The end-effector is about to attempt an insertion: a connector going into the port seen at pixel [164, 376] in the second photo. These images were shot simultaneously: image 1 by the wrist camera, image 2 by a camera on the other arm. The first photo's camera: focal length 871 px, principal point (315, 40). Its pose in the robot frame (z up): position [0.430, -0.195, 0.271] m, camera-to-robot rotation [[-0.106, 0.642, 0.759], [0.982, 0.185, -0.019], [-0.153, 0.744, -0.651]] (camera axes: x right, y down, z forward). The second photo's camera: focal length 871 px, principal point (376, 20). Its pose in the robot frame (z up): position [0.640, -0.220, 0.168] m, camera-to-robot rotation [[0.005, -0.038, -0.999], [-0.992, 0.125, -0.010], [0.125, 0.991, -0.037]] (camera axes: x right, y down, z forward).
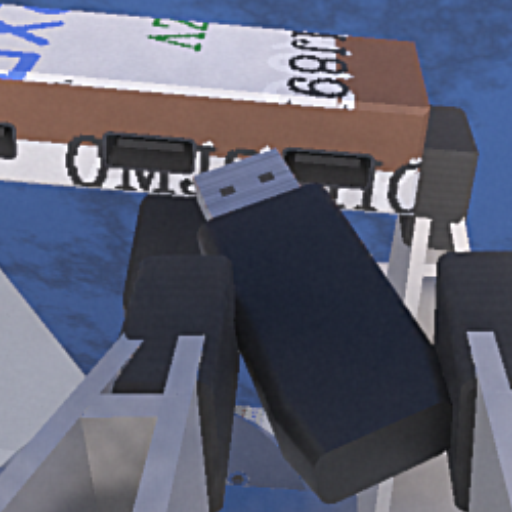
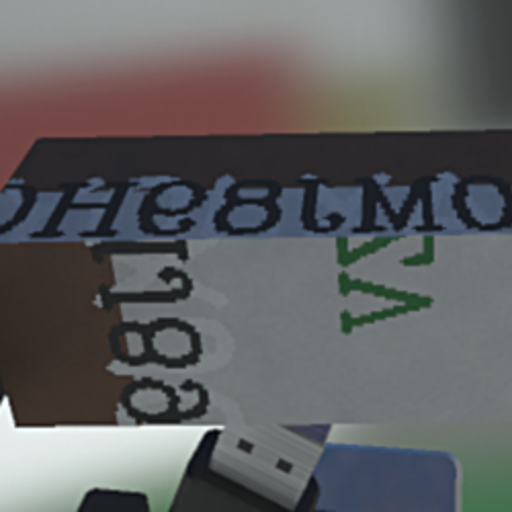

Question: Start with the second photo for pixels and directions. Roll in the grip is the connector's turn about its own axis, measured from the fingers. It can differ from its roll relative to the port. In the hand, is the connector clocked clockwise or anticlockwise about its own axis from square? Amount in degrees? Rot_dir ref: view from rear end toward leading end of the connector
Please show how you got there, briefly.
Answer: Across its leading end, its midline runs from (241, 388) to (330, 432)
Square in the fingers, that would run from (239, 392) to (331, 428)
So it's rolled about 7° anticlockwise
Answer: anticlockwise, 7 degrees
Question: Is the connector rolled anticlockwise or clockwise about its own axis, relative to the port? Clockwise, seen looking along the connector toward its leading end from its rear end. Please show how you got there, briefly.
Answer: Across its leading end, its midline runs from (241, 388) to (330, 432)
Matched to the port, that would run from (237, 397) to (332, 423)
So it's rolled about 14° anticlockwise
Answer: anticlockwise
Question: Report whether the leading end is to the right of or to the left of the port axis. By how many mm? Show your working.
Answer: Leading end at (285, 410), port at (164, 376)
Gap along the axis ≈ 9.7 mm
Pushed straight in, it lands at (279, 349)
Its miss has a component of 118.4 px to the right
Scale that way ≈ 8.97 px/mm
Offset = 118.4 / 8.97 = 13.2 mm
Answer: right, 13.2 mm
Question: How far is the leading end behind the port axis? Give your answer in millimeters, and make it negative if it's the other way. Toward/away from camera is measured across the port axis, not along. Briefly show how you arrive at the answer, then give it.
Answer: The second photo: leading end at (285, 410), port at (164, 376)
The first photo: leading end at (237, 174), port at (326, 168)
Let g be the gap along the axis, d the offset away from the second photo's camera, and s the offset to the right in the second photo
s ≈ 13.2 mm
In the second photo it looks 7.4 mm out along the axis: 0.72 g - 0.7 d + 0.06 s = 7.4
In the first photo it looks -12.1 mm across the axis (right is positive): 0.36 d - 0.93 s = -12.1
Solving: g = 9.7 mm, d = 0.5 mm
Answer: 0.5
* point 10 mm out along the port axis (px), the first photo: (327, 207)
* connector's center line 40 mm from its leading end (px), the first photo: (356, 395)
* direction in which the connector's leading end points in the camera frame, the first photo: [-0.36, -0.41, 0.84]
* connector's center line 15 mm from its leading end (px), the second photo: (249, 491)
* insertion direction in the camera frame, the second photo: [-0.03, -0.91, -0.41]
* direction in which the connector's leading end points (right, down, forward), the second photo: [0.35, -0.86, -0.38]
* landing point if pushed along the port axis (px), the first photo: (243, 138)
